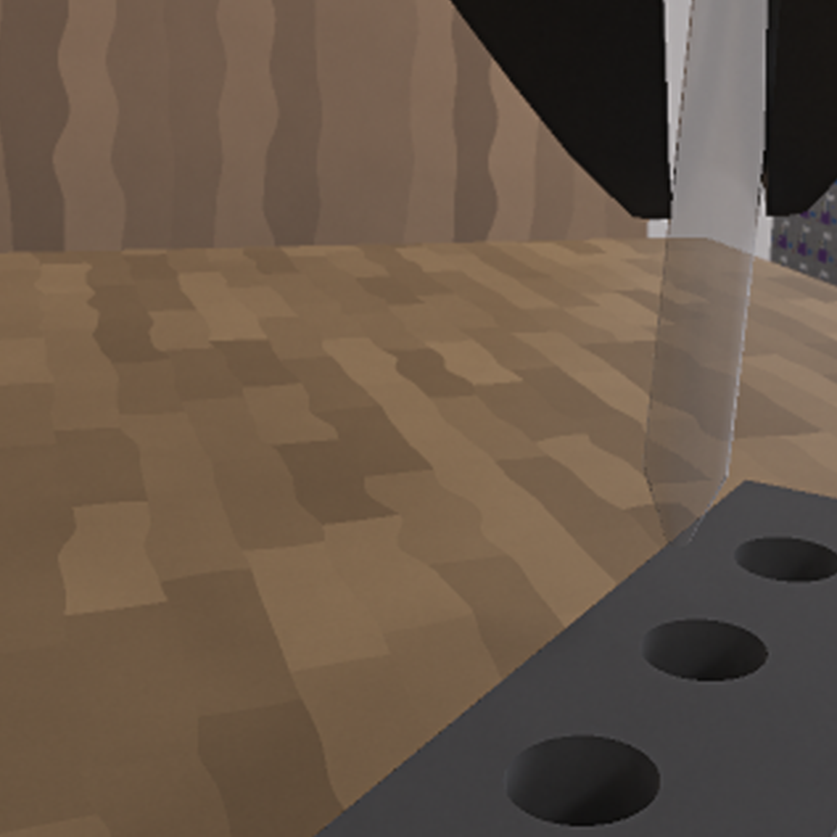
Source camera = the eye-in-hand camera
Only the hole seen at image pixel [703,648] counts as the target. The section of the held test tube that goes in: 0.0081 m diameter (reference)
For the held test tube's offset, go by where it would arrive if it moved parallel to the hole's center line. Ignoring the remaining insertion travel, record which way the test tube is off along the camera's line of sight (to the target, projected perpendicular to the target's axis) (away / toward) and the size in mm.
Away, 8.8 mm
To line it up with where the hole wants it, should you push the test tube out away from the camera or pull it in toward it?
Pull in
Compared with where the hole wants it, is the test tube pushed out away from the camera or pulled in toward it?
Pushed out
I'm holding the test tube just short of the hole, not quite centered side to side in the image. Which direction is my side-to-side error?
Leftward.
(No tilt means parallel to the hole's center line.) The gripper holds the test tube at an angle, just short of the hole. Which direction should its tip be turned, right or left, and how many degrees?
Right, 3 degrees
